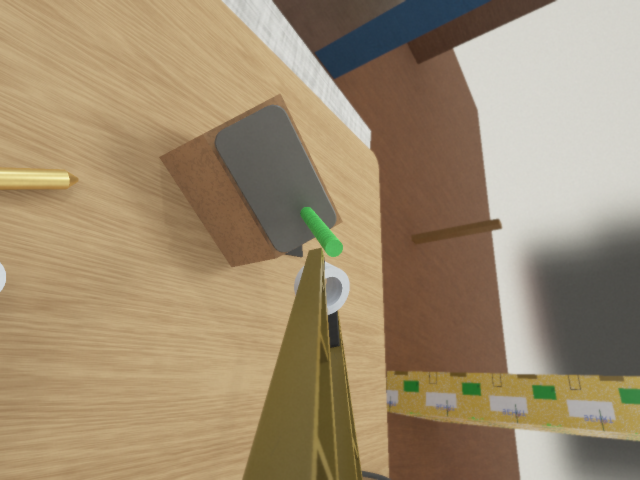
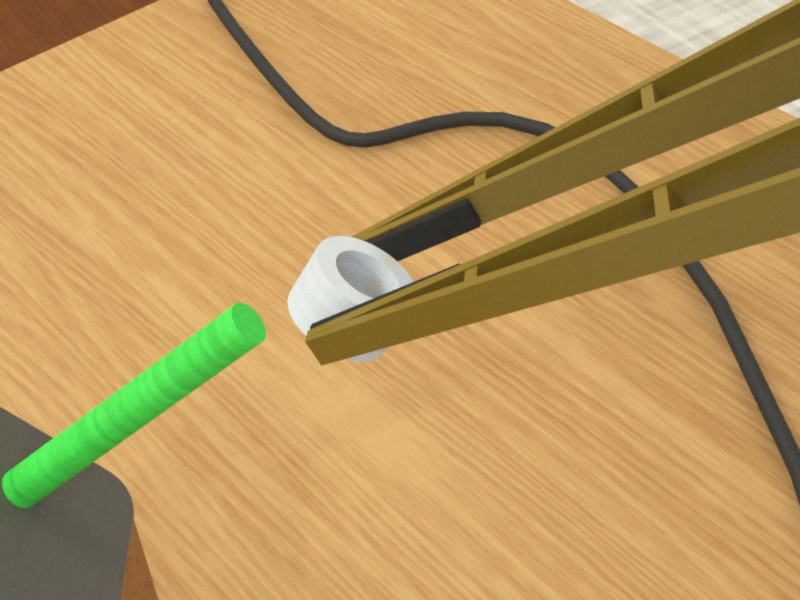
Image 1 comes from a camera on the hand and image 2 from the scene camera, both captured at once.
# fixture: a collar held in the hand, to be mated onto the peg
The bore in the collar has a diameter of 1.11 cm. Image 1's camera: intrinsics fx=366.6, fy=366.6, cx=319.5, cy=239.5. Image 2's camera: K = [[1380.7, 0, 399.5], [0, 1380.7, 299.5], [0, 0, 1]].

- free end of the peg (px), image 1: [334, 248]
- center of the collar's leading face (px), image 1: [314, 282]
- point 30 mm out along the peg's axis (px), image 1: [358, 279]
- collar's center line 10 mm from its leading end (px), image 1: [328, 291]
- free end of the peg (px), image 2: [248, 322]
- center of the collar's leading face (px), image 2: [337, 322]
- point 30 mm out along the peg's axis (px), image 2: [392, 218]
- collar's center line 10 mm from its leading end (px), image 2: [366, 276]
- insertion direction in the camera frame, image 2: [-0.73, 0.50, 0.46]
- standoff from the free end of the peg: 5.9 mm
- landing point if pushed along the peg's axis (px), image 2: [311, 340]
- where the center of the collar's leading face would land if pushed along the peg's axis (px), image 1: [311, 276]

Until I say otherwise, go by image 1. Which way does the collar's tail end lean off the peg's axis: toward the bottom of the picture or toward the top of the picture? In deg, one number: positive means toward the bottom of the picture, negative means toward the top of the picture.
-2.7

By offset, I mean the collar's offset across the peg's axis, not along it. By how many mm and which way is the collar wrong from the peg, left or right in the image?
9.2 mm left

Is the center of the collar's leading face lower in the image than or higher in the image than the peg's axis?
lower

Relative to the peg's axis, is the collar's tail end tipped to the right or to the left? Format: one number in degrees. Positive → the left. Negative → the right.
-19.2

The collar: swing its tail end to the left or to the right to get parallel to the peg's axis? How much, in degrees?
19.2 degrees left

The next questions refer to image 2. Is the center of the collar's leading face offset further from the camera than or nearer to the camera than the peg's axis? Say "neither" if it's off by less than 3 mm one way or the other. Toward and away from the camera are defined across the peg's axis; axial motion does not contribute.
further
